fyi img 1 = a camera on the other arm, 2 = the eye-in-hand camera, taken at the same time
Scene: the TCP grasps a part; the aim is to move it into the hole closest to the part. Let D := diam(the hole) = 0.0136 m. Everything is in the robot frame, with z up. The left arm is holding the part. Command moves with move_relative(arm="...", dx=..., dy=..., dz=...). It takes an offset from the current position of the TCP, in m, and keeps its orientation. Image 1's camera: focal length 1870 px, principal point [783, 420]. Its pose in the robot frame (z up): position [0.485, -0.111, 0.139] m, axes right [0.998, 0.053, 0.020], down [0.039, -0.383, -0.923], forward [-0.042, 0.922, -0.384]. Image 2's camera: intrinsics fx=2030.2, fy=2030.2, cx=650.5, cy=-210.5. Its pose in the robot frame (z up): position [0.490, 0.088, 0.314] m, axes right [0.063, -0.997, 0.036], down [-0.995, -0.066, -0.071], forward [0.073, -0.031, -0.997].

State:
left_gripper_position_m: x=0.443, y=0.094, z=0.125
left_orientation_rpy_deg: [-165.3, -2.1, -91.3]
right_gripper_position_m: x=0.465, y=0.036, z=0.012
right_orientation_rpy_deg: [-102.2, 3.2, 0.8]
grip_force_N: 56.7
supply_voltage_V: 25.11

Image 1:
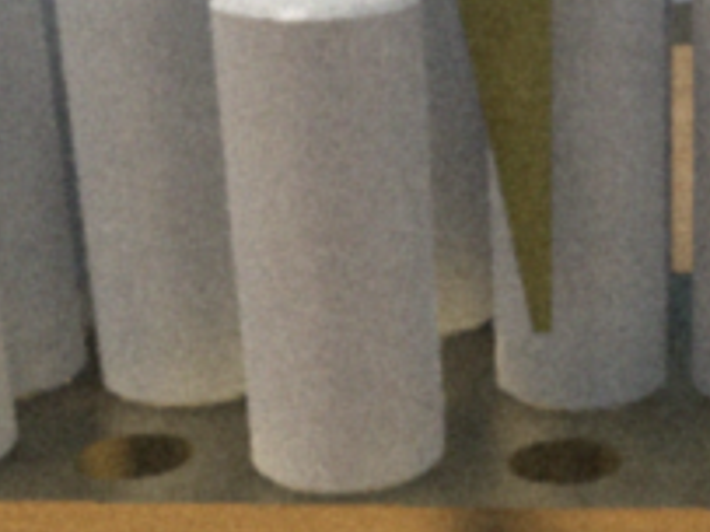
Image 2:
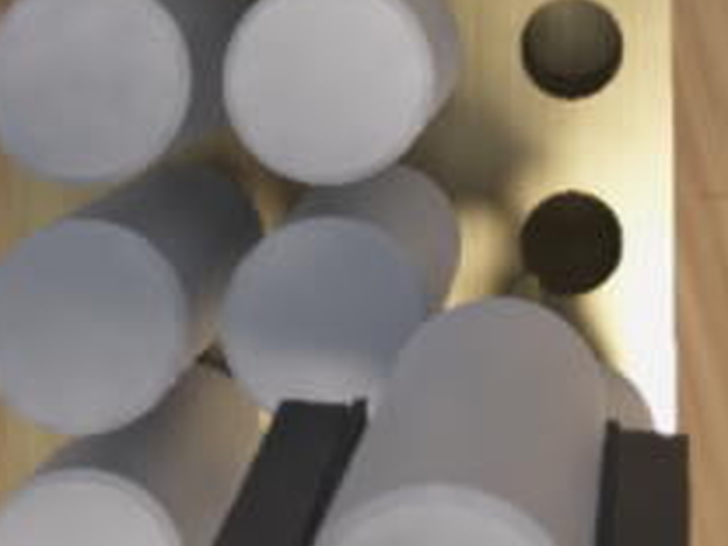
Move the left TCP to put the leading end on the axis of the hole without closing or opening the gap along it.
move_relative(arm="left", dx=0.003, dy=-0.005, dz=0.000)
